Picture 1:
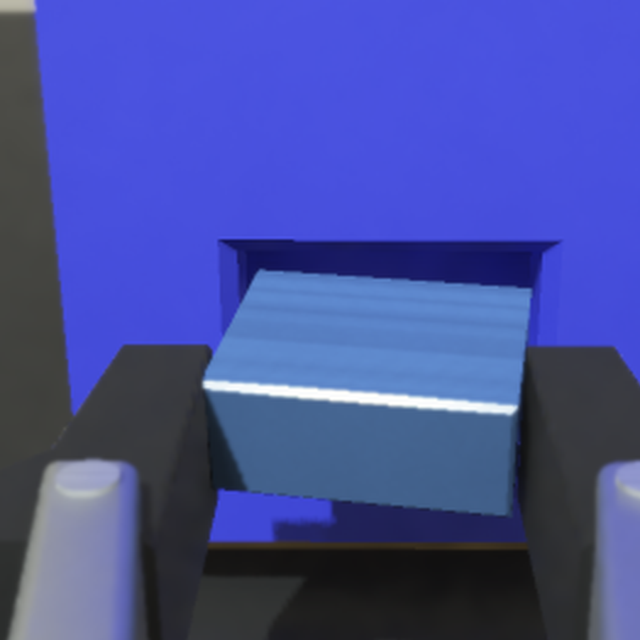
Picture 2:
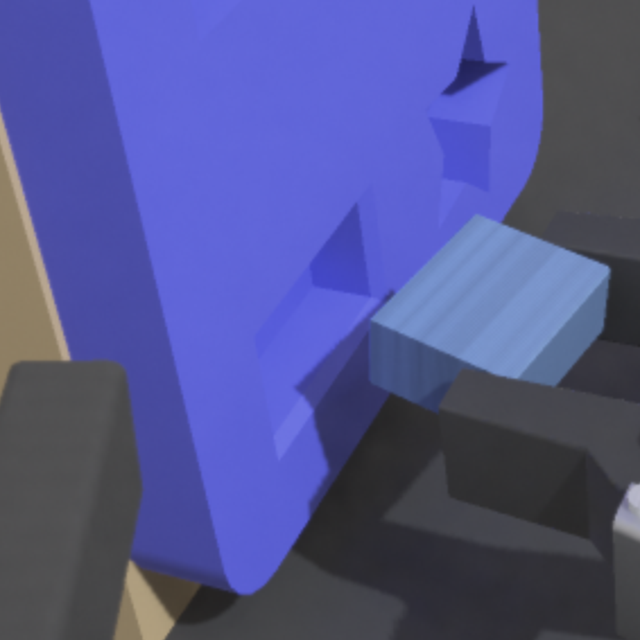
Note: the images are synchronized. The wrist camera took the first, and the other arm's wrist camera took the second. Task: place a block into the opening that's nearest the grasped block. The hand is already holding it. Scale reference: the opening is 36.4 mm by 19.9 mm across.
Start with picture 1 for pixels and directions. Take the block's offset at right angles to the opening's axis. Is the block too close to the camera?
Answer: Yes.
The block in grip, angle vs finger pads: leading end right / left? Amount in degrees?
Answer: 9° right
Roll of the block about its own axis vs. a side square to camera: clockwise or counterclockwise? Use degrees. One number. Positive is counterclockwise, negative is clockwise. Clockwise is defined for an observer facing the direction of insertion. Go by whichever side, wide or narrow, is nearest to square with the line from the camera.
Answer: 14
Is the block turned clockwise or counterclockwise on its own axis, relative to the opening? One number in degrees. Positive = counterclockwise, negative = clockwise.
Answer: 0
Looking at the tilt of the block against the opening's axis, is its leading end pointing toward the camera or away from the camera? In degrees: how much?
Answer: 7° toward
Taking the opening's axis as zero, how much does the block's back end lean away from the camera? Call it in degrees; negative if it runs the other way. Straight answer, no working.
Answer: 7
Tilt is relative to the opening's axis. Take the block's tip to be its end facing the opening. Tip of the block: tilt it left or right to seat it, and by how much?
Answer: Left by 10°
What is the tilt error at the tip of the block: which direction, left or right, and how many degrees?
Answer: Right, 10°
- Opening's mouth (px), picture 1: (389, 334)
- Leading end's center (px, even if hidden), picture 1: (393, 327)
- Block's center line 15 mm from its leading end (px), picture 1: (370, 404)
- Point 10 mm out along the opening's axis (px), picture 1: (390, 368)
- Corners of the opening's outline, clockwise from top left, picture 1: (235, 255), (545, 257), (535, 410), (241, 408)
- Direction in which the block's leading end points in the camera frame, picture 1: [0.16, -0.49, 0.86]
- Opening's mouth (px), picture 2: (326, 317)
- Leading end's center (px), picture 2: (421, 295)
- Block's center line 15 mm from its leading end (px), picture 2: (510, 333)
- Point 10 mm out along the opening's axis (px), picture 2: (386, 329)
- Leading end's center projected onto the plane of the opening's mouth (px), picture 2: (320, 277)
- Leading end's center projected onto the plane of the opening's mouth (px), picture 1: (391, 274)
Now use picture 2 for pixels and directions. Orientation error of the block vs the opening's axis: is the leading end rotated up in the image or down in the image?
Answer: Up
